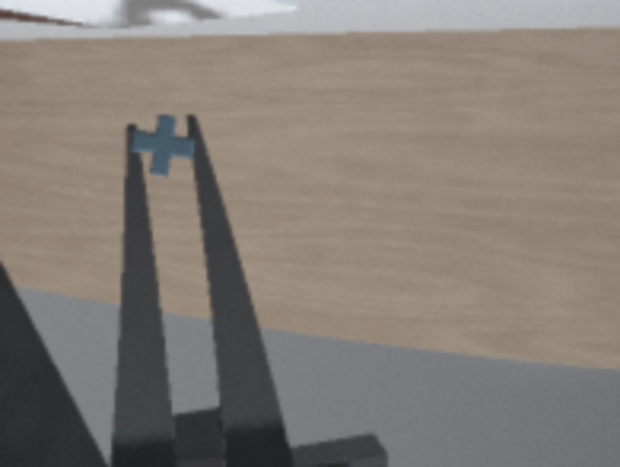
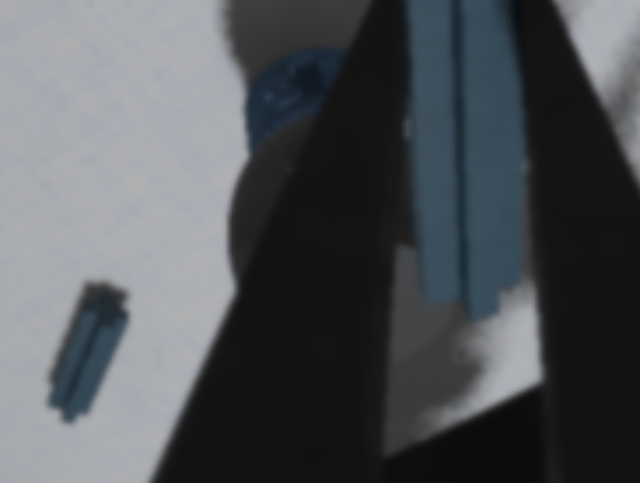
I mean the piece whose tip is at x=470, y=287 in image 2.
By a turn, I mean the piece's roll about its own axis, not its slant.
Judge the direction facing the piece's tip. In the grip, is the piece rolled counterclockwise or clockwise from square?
clockwise
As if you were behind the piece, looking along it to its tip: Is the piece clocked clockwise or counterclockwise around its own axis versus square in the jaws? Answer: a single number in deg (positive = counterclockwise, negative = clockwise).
17
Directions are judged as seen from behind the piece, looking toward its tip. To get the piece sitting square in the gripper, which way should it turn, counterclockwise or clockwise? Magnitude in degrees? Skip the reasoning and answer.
clockwise, 17 deg
